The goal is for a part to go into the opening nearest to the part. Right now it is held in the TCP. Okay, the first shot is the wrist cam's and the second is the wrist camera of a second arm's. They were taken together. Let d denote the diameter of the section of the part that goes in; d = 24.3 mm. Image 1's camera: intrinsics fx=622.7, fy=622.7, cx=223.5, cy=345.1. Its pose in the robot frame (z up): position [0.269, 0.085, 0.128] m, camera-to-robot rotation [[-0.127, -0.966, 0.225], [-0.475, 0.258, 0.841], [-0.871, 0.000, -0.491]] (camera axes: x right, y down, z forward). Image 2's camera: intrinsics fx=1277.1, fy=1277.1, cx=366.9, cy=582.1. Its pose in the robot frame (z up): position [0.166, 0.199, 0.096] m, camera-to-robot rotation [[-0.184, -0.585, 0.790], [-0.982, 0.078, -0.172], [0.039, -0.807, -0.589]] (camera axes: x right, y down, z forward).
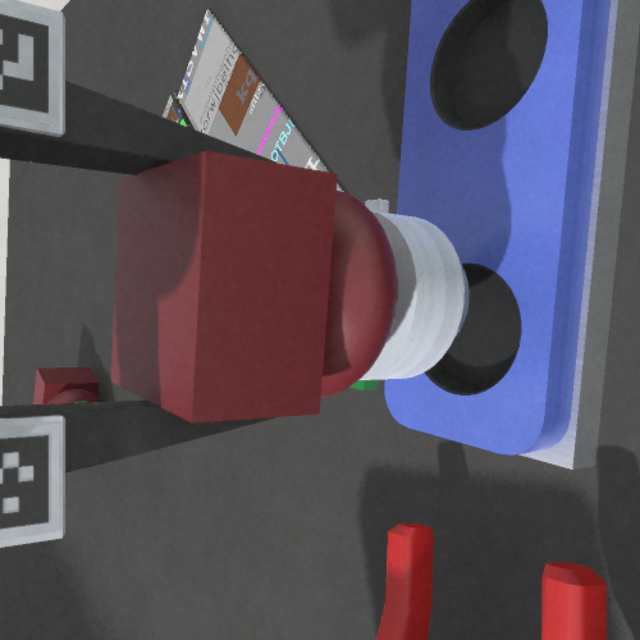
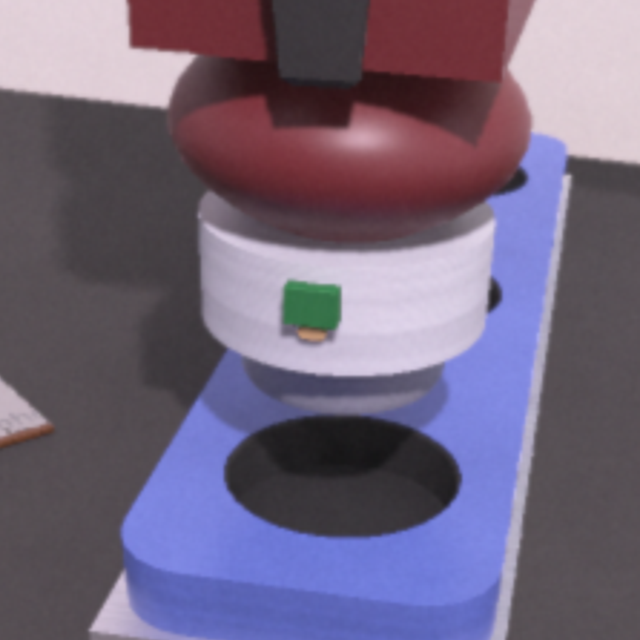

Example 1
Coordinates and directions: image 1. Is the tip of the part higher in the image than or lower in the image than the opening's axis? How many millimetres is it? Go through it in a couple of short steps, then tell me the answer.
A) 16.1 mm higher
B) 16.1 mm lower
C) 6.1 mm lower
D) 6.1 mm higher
Leading end at [423, 299], opening at [461, 329]
Gap along the axis ≈ 10.7 mm
Pushed straight in, it lands at [458, 301]
Its miss has a component of 28.0 px up in the image
Scale that way ≈ 4.6 px/mm
Offset = 28.0 / 4.6 = 6.1 mm
Final answer: D
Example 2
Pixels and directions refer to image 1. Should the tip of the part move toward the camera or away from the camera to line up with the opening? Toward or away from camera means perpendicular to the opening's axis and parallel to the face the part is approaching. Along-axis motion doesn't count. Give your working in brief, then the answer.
Image 1: leading end at [423, 299], opening at [461, 329]
Image 2: leading end at [342, 367], opening at [342, 471]
Let g be the gap along the axis, d the offset away from image 1's camera, and s the offset downward in image 1
s ≈ -6.1 mm
In image 1 it looks 7.7 mm out along the axis: 0.64 g + 0.77 d + 0.03 s = 7.7
In image 2 it looks -0.4 mm across the axis (right is positive): -0.99 d - 0.15 s = -0.4
Solving: g = 10.7 mm, d = 1.3 mm
Final answer: toward
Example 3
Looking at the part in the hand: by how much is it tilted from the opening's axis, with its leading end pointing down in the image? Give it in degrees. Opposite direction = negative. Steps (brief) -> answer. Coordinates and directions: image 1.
Leading end at [423, 299]
50 mm back along its center line: [214, 288]
If it were straight, that would be at [214, 288]
The difference has a component of 0.0 px up in the image
At about 5.88 px/mm, that's 0.0 / 5.88 = 0.0 mm
Its back end leans asin(0.0 / 50) = 0° that way
Final answer: 0
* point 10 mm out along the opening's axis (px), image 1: [429, 328]
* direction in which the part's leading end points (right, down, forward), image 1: [0.87, 0.00, 0.49]
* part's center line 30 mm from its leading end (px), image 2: [350, 111]
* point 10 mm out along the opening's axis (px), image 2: [345, 397]
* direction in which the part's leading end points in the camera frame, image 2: [-0.04, 0.81, 0.59]
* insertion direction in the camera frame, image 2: [-0.04, 0.81, 0.59]
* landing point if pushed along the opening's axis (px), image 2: [340, 445]
